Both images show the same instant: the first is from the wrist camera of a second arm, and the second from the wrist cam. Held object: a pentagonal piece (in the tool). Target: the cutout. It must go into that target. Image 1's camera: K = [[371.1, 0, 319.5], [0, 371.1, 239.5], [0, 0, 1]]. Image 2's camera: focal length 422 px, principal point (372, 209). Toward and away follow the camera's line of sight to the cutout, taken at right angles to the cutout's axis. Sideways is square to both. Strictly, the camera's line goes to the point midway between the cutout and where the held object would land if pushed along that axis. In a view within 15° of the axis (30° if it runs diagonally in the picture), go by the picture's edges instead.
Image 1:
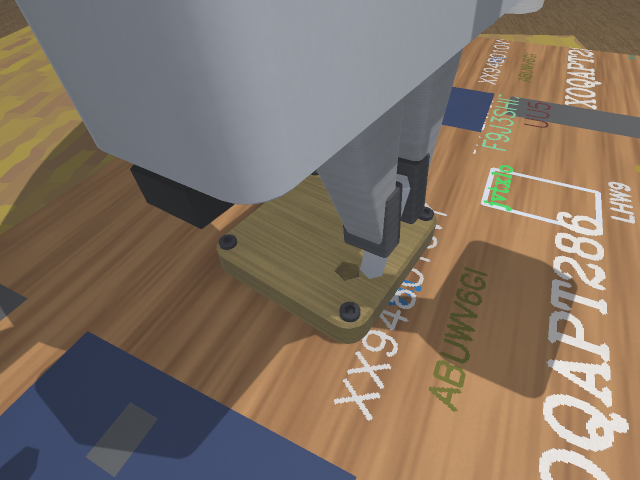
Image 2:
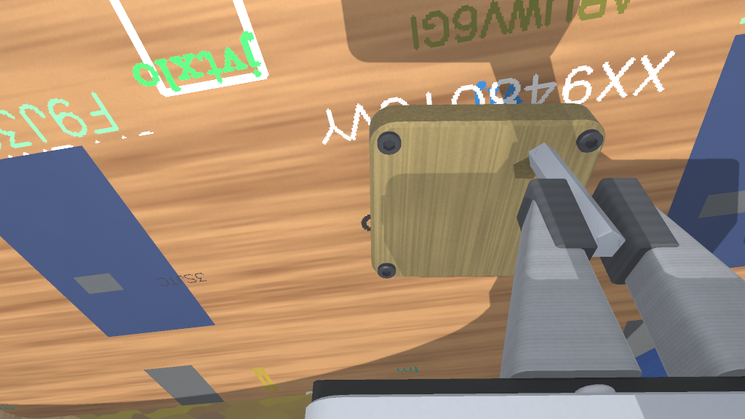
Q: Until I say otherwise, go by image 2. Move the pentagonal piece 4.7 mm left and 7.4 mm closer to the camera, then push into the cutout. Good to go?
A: No. That move goes the wrong way. Tilt the pentagonal piece's rear end 4 degrees left and 5 degrees farther from the camera, pivoting on its tip. Shift the pentagonal piece 4.7 mm left and 7.4 mm farther from the camera. Then guide it straight in.

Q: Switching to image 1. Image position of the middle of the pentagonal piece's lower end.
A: (371, 270)

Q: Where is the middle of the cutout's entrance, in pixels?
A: (347, 269)

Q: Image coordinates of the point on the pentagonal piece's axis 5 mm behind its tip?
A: (374, 260)

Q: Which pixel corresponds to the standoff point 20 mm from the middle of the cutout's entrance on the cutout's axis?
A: (349, 228)

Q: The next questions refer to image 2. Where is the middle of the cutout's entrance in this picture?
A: (527, 169)

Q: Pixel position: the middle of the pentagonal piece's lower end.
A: (540, 155)

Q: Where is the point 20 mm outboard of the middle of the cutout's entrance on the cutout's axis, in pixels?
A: (549, 215)

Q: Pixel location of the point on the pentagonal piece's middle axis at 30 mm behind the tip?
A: (589, 222)

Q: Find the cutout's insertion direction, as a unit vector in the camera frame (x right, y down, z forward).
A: [0.00, -0.66, 0.75]

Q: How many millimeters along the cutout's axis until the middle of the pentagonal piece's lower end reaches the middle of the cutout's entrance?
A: 5.7 mm

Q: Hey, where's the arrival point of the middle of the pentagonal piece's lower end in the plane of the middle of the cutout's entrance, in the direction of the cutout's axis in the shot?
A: (534, 143)

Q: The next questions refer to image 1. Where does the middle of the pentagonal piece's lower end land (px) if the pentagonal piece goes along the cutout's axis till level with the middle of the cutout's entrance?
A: (370, 281)

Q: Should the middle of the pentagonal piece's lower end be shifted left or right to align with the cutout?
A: left

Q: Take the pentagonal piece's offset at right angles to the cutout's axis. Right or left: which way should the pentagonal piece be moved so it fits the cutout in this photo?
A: left
